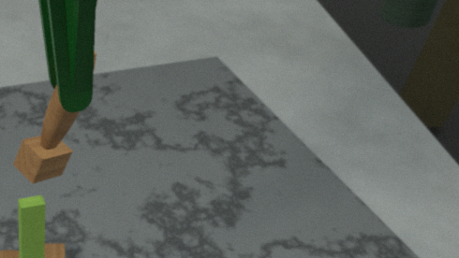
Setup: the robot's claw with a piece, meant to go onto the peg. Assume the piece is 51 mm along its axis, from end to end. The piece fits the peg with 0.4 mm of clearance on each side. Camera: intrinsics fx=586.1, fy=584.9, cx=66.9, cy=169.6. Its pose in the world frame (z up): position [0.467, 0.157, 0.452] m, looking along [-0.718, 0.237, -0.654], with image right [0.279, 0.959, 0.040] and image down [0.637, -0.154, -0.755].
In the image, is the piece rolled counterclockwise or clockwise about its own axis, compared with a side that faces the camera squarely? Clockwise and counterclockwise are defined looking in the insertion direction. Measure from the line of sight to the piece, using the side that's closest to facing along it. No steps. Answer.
clockwise

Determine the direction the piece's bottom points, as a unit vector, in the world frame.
[0.01, -0.33, -0.94]

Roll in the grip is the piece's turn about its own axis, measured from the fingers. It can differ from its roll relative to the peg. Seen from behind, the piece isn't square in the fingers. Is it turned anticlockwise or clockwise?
anticlockwise

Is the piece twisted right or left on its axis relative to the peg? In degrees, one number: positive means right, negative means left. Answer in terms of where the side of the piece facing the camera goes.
27

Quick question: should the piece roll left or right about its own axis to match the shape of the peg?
left

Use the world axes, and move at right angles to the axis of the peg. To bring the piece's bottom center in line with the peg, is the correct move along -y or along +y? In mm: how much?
3.0 mm -y

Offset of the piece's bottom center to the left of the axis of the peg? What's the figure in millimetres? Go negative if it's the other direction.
-2.2

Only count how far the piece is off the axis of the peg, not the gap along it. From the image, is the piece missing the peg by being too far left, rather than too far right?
No

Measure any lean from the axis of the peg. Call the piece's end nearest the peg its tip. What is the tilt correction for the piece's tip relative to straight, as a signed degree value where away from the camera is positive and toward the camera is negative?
+5°

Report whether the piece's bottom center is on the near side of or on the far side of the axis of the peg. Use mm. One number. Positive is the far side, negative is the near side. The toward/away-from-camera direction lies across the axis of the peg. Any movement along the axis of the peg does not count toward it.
3.4

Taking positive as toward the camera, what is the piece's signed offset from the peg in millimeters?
-3.4 mm

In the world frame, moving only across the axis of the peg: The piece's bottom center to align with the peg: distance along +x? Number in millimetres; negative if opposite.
2.8

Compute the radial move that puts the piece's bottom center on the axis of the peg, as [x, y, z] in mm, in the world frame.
[2.8, -3.0, 0.0]

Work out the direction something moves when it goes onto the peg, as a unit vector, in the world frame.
[0.00, 0.00, -1.00]
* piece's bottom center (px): (37, 170)
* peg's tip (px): (31, 199)
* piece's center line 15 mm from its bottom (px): (51, 138)
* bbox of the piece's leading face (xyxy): [11, 156, 62, 184]
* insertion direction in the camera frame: [-0.04, 0.76, 0.65]
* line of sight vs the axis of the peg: 46°
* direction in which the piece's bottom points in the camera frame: [-0.35, 0.77, 0.53]
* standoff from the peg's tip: 11.8 mm
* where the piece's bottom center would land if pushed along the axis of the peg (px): (37, 193)
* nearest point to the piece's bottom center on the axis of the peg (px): (31, 176)
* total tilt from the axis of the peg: 19°
